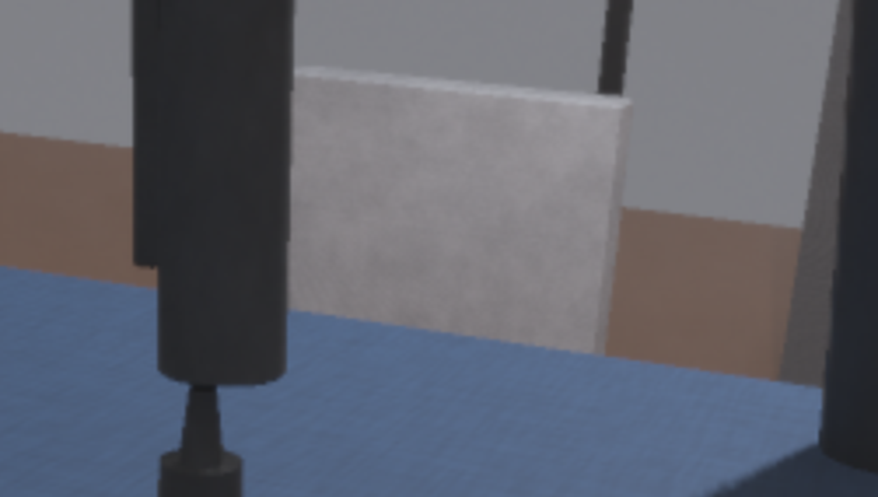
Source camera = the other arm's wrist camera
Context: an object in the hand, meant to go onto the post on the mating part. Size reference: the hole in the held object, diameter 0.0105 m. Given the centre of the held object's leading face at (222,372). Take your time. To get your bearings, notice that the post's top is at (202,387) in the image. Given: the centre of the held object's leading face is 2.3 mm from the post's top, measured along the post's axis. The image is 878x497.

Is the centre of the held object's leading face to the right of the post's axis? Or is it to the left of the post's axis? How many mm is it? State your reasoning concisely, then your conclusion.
Lower end at (222,372), post at (202,387)
Gap along the axis ≈ 2.3 mm
Pushed straight on, it lands at (221,393)
Its miss has a component of 19.1 px to the right
Scale that way ≈ 9.67 px/mm
Offset = 19.1 / 9.67 = 2.0 mm
So: right, 2.0 mm

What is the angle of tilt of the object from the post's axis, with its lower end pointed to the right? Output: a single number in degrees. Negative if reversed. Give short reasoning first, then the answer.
Lower end at (222,372)
30 mm back along its center line: (225,69)
If it were straight, that would be at (230,70)
The difference has a component of 4.8 px to the left
At about 10.43 px/mm, that's 4.8 / 10.43 = 0.5 mm
Its back end leans asin(0.5 / 30) = 1° that way, so its lower end points to the right
So: 1

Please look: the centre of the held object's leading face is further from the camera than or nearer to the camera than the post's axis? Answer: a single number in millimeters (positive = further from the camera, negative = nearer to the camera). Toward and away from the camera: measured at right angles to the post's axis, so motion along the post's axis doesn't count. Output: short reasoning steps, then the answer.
Lower end at (222,372), post at (202,387)
Gap along the axis ≈ 2.3 mm
Pushed straight on, it lands at (221,393)
Its miss has a component of 5.2 px nearer to the camera
Scale that way ≈ 2.82 px/mm
Offset = 5.2 / 2.82 = 1.8 mm
So: -1.8

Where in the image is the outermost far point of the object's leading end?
(222,357)

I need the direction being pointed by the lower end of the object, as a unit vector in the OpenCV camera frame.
[-0.04, 0.94, 0.34]

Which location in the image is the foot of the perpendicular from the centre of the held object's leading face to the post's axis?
(203,366)

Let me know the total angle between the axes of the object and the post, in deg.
3°
